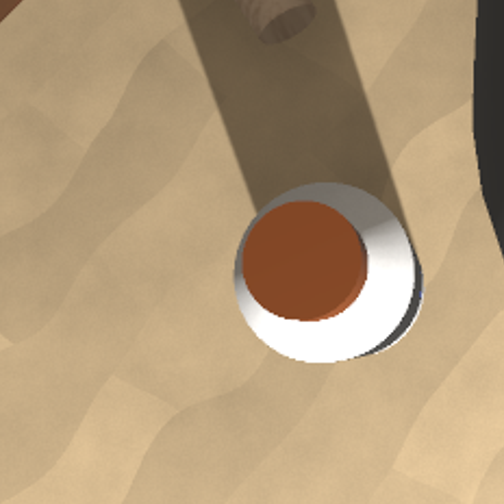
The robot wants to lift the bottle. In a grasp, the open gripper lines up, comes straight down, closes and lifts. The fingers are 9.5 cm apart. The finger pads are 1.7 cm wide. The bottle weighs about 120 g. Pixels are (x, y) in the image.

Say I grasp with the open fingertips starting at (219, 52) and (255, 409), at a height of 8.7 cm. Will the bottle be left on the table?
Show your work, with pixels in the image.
Way in: clear.
The fingers overlap it by 2.2 cm from their tips.
They meet a corner or a slope.
That's too steep for friction to hold.
Answer: Yes
